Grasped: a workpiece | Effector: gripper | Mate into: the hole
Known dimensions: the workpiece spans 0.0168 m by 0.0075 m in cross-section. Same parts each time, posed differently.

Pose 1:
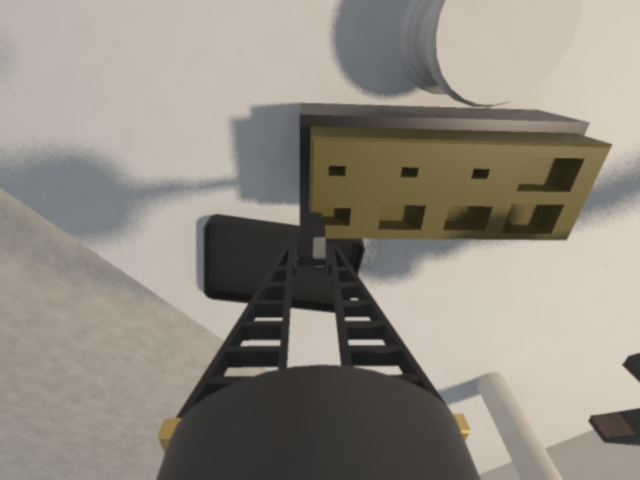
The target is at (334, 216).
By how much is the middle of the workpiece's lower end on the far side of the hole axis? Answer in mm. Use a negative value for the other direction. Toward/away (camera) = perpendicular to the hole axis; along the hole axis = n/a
-2
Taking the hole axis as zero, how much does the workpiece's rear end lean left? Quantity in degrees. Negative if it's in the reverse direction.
2
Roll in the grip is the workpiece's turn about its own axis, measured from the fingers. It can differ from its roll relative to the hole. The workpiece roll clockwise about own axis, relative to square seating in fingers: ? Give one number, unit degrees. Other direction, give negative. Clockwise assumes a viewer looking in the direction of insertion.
0

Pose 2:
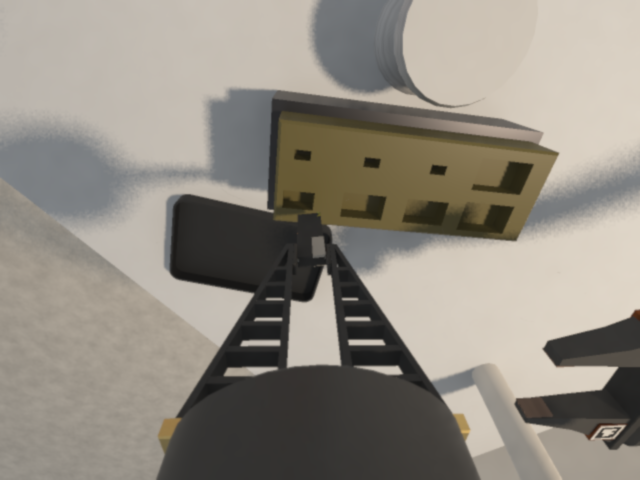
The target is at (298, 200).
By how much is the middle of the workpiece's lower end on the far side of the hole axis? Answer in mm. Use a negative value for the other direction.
7
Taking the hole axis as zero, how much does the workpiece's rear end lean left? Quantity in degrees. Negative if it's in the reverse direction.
-1
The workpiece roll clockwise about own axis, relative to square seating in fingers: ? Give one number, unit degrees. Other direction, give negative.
-7

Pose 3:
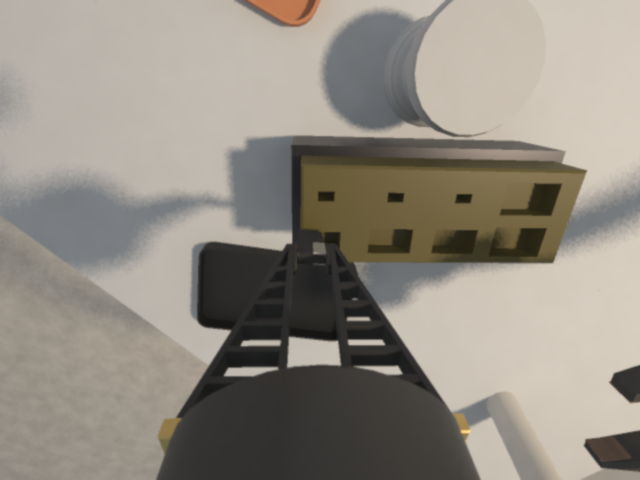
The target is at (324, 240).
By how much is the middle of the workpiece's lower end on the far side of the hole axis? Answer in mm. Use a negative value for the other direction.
-7
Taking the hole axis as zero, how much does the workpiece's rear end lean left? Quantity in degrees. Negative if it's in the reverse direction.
-1
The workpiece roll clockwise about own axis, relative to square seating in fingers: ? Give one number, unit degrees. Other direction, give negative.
2

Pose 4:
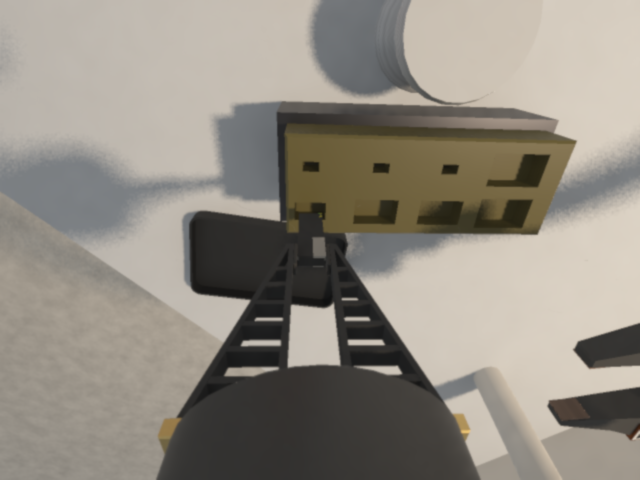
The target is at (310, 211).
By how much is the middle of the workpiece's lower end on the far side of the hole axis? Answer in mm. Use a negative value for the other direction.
0
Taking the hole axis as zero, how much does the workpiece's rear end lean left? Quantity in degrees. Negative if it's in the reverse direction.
0
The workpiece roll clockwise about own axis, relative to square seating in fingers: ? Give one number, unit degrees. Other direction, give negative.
0

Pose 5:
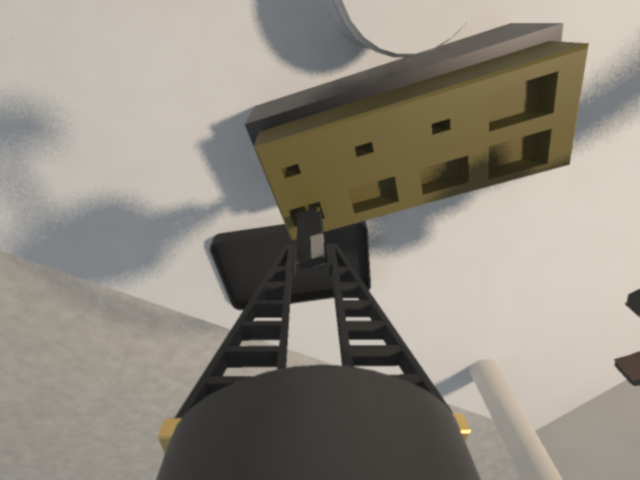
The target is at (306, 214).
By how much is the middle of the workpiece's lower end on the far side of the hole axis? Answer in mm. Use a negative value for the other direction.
-1
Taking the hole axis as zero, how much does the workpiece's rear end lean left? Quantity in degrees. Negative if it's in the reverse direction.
0
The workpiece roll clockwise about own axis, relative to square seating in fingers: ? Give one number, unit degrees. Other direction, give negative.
-18

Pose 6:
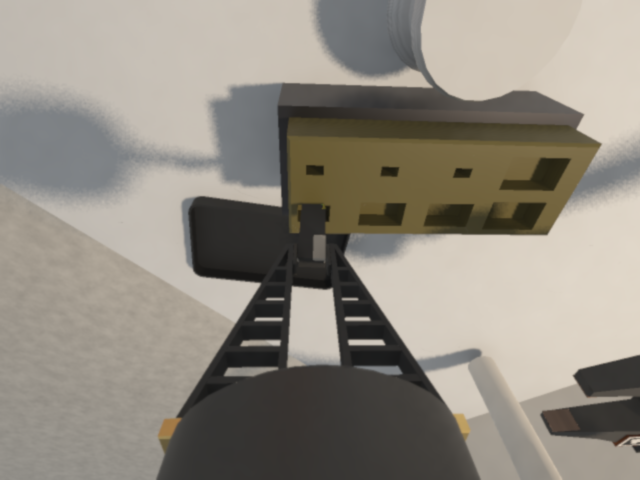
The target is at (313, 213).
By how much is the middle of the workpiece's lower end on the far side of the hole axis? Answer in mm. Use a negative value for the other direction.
-6
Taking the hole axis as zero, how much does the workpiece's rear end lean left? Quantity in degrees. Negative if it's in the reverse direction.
2
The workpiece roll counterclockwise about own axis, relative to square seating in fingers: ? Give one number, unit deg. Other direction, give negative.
0
